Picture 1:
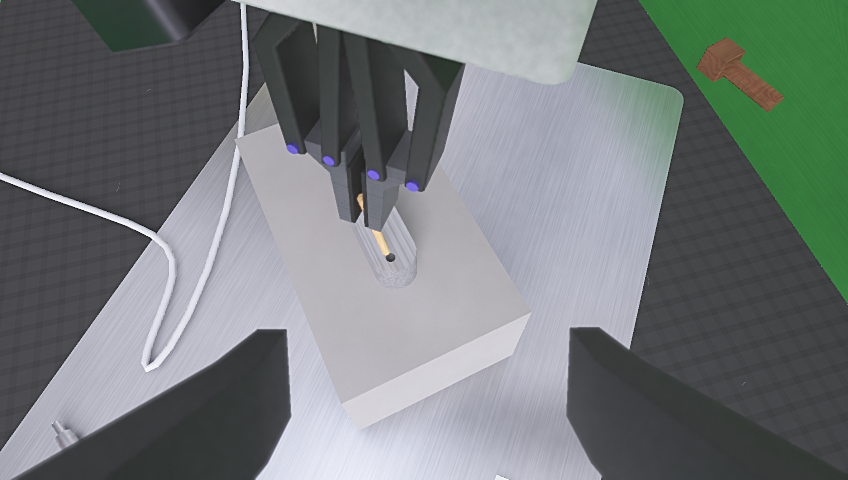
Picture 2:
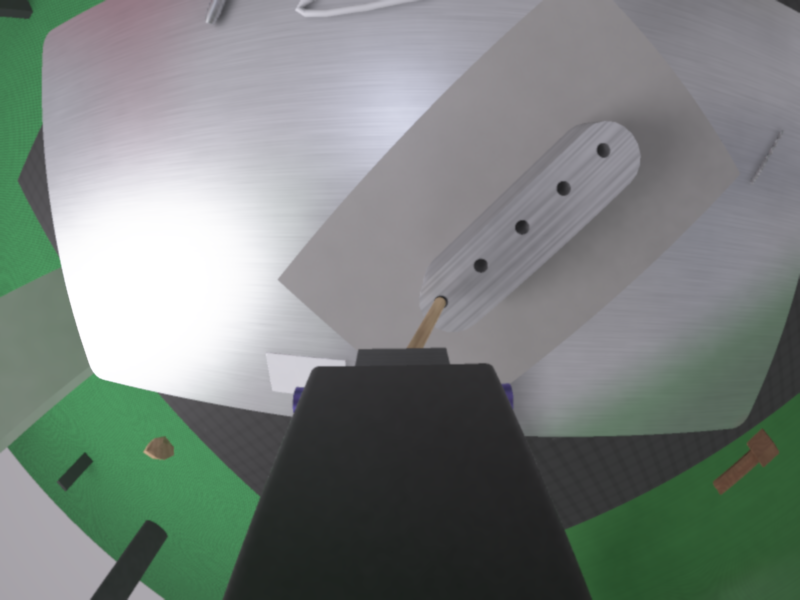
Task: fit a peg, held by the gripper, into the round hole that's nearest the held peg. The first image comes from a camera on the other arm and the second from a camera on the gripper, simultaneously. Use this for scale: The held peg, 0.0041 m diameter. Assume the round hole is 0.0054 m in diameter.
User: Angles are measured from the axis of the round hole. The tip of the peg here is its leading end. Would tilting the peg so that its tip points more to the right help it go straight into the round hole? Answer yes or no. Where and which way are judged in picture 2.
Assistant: no

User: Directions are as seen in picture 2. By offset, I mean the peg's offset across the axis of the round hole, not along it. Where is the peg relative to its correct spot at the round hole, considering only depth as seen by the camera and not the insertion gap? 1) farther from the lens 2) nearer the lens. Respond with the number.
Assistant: 2

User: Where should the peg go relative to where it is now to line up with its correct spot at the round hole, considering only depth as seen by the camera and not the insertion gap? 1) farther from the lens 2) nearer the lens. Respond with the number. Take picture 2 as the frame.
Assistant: 1
